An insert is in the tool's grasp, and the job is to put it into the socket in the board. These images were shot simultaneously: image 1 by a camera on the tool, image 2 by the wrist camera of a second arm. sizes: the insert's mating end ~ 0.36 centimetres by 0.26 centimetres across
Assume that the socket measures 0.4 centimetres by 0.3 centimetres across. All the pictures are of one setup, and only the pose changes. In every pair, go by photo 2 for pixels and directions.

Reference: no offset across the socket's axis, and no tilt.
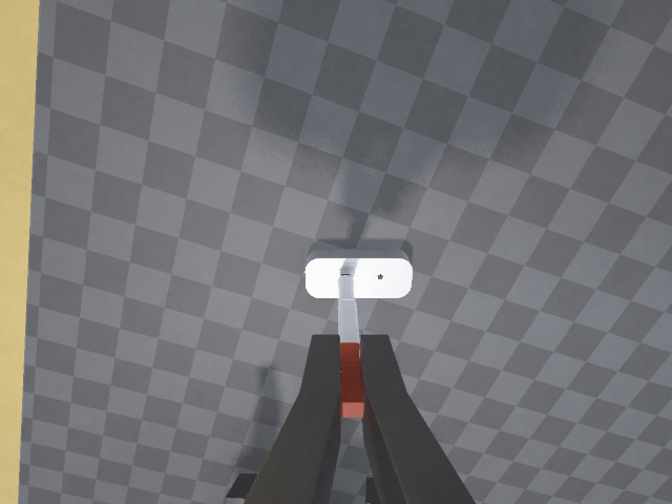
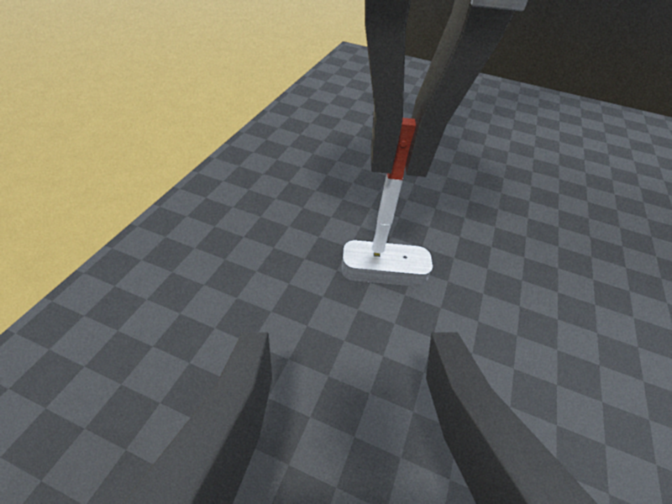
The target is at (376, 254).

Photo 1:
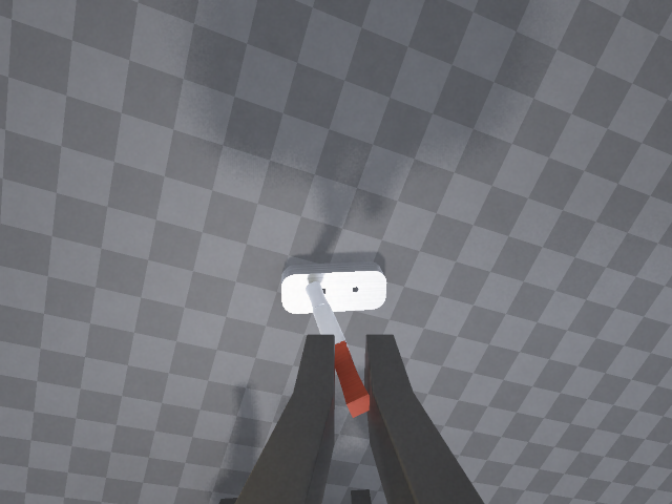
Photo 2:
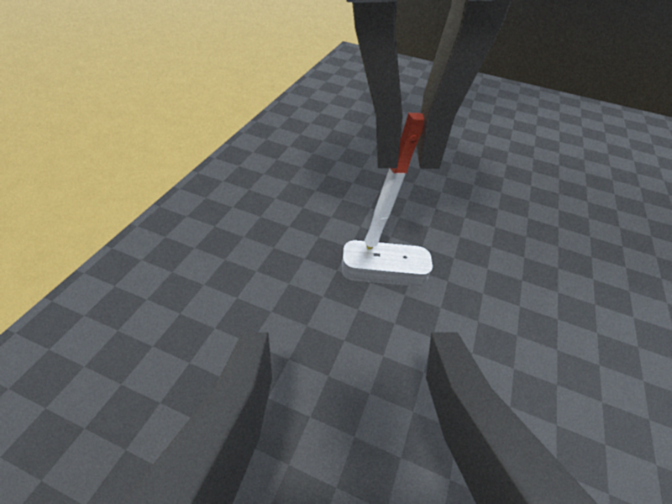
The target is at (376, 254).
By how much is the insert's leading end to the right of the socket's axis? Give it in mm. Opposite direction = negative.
-5

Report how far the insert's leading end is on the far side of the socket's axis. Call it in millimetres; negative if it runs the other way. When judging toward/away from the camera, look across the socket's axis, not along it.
3

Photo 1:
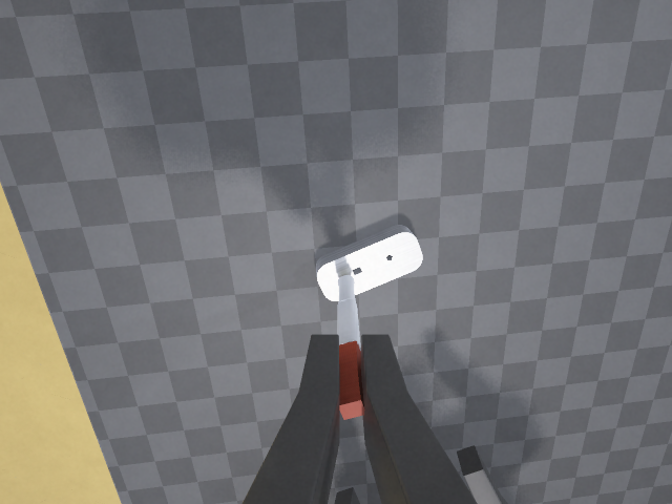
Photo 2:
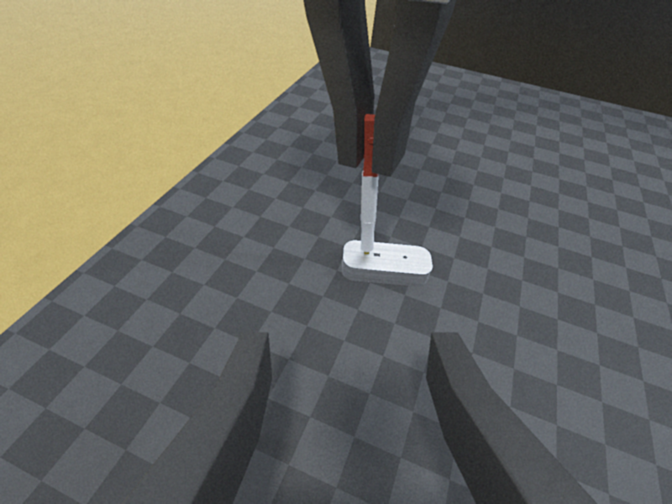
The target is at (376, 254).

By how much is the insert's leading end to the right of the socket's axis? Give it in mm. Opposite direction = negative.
-6

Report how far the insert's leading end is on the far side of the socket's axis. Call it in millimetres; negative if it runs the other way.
-1
